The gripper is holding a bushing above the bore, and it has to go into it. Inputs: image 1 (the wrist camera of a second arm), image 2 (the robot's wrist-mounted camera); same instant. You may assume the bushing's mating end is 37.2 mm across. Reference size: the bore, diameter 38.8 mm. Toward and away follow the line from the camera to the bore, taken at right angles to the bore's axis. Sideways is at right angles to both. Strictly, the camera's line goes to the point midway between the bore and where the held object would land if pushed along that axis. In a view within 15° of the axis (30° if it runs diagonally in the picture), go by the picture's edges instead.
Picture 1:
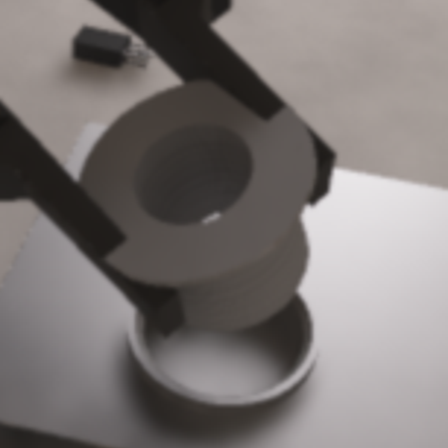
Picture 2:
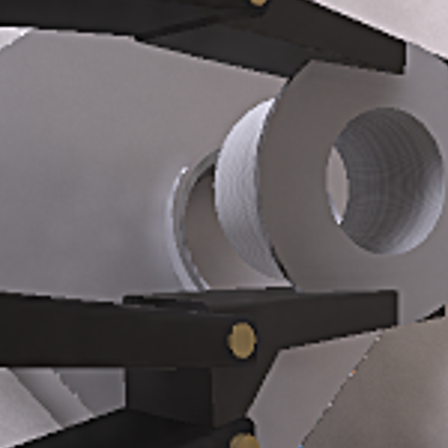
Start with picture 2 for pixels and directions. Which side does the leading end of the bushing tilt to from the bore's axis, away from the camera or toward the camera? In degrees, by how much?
away, 14 deg
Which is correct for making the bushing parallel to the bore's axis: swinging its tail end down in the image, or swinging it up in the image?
up
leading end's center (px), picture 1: x=229, y=257
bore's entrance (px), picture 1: x=224, y=322
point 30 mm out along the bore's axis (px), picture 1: x=234, y=232
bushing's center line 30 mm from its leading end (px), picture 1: x=196, y=181
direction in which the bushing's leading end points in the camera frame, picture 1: [0.23, 0.63, 0.74]
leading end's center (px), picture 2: x=296, y=188
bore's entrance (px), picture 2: x=267, y=231
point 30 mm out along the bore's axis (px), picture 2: x=337, y=175
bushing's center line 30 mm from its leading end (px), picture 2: x=378, y=181
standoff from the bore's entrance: 18.7 mm
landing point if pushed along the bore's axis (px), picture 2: x=255, y=223
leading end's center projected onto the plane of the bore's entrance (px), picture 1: x=223, y=311
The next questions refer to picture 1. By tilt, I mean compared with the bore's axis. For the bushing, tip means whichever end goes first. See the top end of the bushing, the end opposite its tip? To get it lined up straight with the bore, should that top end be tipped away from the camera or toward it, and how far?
Away from the camera, 14 degrees.
